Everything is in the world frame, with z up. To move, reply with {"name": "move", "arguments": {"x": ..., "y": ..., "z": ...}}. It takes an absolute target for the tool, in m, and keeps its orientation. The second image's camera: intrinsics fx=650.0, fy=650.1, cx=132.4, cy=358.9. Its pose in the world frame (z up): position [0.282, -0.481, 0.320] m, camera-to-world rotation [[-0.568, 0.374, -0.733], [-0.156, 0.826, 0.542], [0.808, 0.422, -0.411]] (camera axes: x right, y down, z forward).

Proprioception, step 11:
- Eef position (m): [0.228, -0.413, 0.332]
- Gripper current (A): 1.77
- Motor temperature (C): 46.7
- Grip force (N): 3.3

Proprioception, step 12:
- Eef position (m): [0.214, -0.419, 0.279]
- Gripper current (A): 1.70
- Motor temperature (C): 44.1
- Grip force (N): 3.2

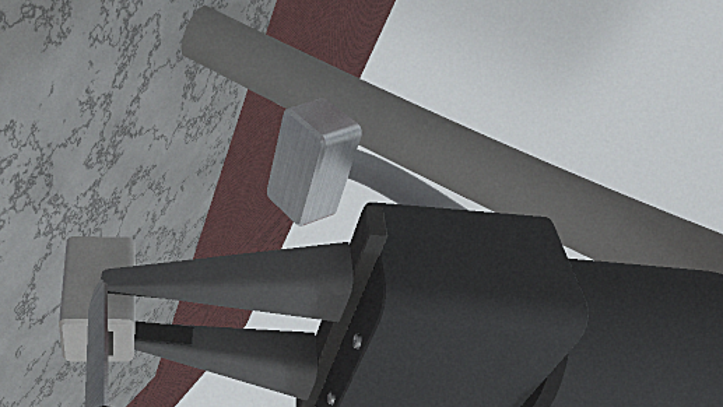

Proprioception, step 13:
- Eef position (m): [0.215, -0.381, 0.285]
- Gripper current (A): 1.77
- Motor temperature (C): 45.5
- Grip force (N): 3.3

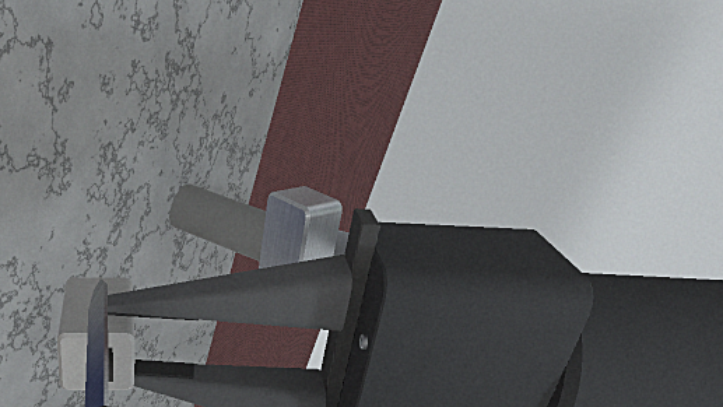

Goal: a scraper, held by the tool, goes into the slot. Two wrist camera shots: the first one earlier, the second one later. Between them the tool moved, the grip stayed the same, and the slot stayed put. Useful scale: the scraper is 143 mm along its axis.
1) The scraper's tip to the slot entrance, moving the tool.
{"name": "move", "arguments": {"x": 0.211, "y": -0.350, "z": 0.290}}
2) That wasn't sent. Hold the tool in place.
{"name": "move", "arguments": {"x": 0.215, "y": -0.381, "z": 0.285}}
